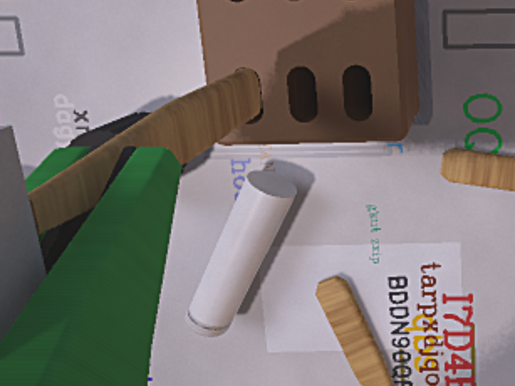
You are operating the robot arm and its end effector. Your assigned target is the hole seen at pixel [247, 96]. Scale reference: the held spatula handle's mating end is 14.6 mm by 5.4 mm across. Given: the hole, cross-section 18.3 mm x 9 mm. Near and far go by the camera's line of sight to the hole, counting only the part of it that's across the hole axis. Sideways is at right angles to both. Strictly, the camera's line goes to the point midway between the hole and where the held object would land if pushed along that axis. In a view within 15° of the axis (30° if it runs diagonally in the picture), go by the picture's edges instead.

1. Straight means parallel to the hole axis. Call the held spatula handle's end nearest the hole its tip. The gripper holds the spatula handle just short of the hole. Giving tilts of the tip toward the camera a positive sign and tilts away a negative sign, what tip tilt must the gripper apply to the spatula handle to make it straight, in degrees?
-2°
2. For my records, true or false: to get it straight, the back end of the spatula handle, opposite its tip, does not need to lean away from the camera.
True
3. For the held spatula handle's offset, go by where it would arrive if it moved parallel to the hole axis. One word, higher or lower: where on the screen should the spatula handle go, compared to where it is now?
lower
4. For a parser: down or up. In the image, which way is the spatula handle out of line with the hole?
up
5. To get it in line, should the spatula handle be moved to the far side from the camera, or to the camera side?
To the far side from the camera, 8 mm.
